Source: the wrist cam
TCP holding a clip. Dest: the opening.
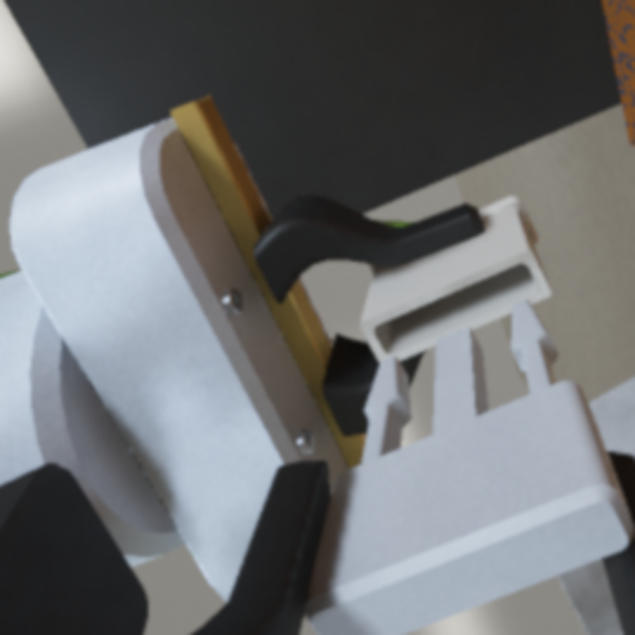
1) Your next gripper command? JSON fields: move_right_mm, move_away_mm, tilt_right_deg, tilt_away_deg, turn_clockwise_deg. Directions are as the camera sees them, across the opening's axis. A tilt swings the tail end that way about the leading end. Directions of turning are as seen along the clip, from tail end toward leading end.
{"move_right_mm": -0.6, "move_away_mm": 0.2, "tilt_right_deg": 0, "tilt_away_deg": 0, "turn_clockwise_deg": 0}

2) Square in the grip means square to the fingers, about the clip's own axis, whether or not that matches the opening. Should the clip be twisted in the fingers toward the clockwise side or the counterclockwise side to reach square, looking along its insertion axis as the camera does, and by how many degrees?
the clockwise side, 23.9 degrees

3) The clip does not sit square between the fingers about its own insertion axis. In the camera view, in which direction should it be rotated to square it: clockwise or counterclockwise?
Clockwise
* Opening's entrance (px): [455, 309]
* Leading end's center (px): [459, 343]
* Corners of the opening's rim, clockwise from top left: [370, 327], [525, 260], [540, 291], [387, 357]
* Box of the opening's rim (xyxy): [370, 260, 540, 357]
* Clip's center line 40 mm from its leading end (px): [467, 564]
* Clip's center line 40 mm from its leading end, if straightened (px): [467, 565]
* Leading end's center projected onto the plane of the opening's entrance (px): [458, 308]
